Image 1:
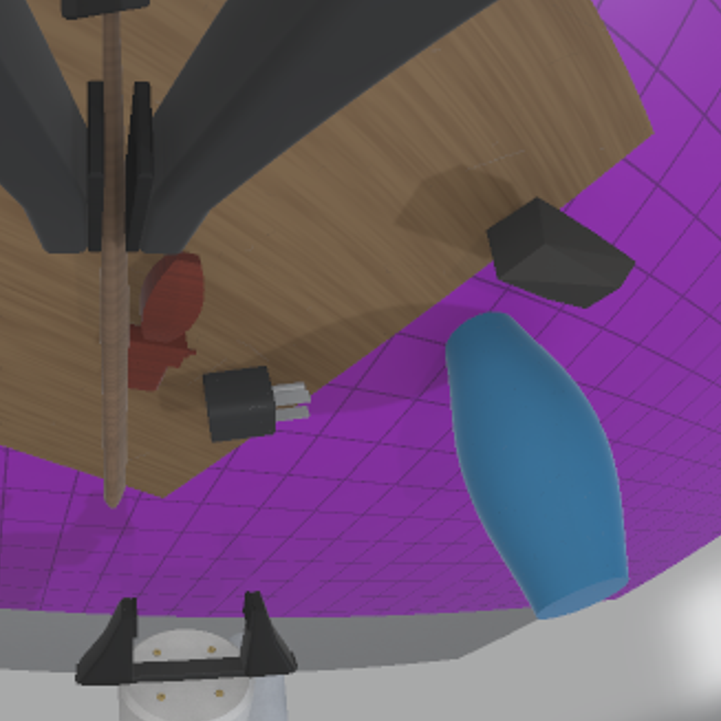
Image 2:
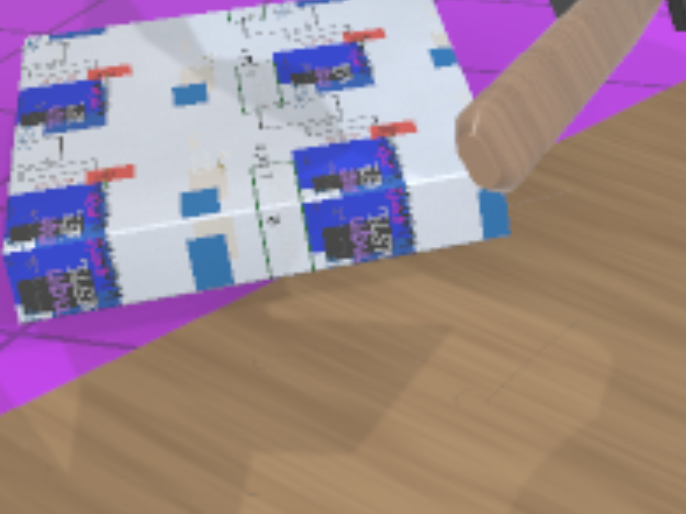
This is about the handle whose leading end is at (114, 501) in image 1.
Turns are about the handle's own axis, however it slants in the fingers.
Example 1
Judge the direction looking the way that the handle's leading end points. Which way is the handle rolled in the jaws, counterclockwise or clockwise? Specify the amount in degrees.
Clockwise, 25.1°
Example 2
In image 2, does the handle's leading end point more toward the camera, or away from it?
Toward
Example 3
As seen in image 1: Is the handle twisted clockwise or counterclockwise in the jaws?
Clockwise
